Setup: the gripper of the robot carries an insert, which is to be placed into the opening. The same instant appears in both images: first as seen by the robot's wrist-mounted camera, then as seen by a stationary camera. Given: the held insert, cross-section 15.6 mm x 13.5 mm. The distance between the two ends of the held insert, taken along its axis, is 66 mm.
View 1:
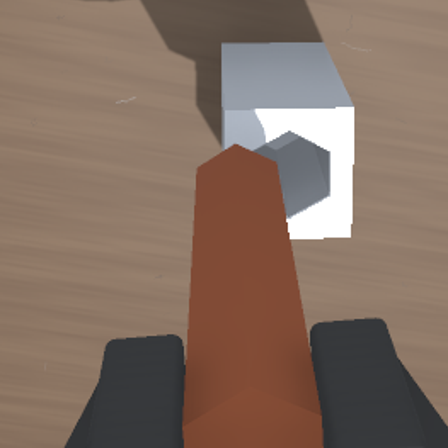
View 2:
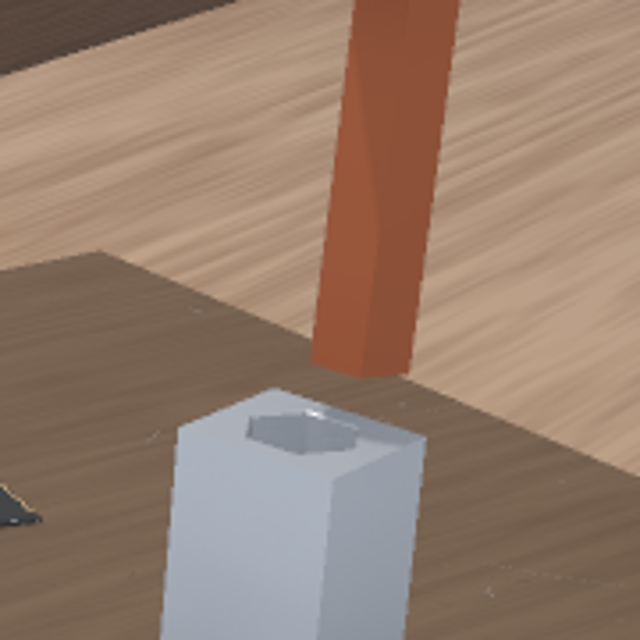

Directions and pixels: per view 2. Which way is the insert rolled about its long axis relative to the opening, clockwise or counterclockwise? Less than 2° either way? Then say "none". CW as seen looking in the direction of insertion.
counterclockwise
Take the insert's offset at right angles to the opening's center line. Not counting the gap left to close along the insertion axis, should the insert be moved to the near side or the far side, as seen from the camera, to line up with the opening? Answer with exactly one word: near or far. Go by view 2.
near
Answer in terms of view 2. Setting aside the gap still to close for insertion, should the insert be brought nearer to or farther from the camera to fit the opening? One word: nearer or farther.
nearer
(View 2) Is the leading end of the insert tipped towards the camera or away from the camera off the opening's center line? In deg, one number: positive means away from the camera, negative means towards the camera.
0
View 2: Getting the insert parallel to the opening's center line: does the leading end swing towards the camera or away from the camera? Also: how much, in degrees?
0°
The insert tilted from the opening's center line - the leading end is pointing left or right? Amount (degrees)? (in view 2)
left, 1°
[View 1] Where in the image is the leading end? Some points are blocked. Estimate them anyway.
(238, 186)
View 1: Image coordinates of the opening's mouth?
(289, 175)
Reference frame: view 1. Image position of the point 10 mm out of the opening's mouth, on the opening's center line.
(294, 199)
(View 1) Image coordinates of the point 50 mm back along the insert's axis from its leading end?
(248, 360)
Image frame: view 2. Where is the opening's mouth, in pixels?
(302, 432)
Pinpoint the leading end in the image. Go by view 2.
(360, 359)
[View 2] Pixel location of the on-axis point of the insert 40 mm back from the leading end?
(396, 79)
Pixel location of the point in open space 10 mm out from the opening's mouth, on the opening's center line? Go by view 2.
(309, 363)
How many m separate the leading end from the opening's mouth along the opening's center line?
0.0090 m
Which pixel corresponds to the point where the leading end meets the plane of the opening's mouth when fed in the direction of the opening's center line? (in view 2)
(353, 419)
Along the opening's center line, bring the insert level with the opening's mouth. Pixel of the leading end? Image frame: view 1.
(236, 165)
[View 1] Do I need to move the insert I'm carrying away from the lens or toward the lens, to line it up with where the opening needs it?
I need to move it away from the lens.
